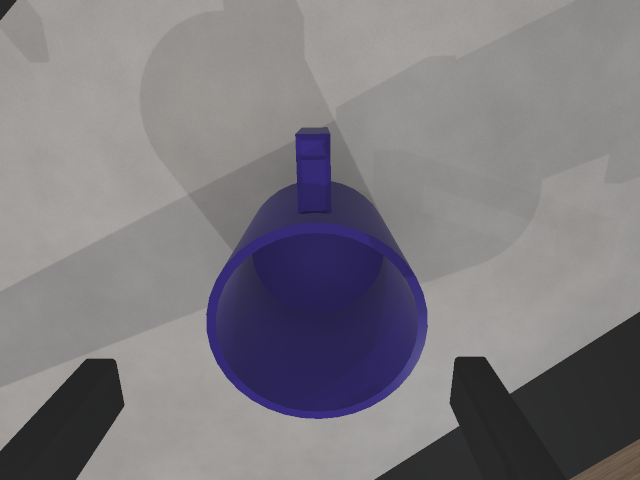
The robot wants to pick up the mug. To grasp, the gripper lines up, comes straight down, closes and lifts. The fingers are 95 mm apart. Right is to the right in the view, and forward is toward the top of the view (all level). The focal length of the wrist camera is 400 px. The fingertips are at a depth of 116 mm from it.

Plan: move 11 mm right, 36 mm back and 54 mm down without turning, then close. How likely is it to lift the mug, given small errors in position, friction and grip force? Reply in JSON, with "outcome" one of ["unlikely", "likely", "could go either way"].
{"outcome": "could go either way"}
